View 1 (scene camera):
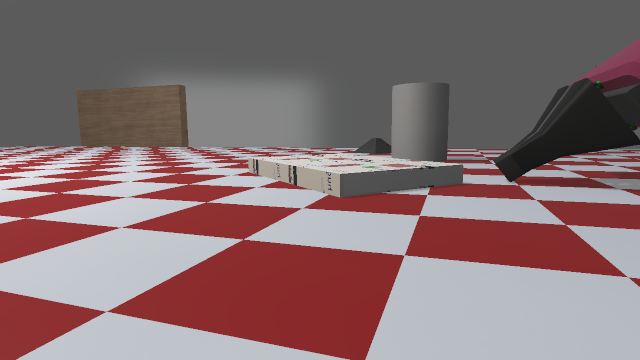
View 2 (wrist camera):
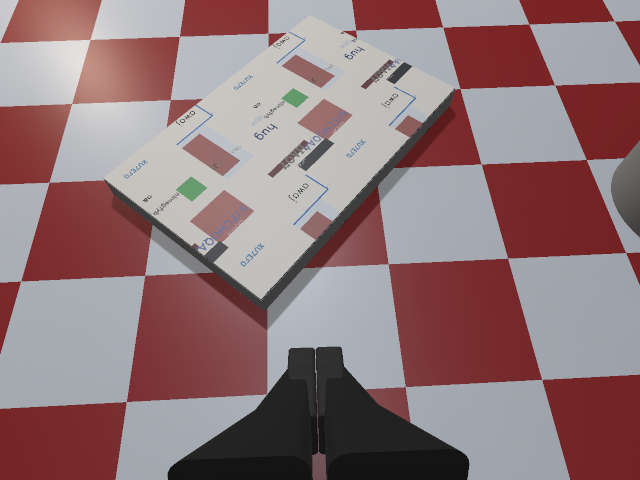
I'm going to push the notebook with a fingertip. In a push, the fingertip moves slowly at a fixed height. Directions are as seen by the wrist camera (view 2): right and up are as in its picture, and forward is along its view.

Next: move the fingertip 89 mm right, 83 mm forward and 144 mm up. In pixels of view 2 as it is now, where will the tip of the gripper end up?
(492, 37)

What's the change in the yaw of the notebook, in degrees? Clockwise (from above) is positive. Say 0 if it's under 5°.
0
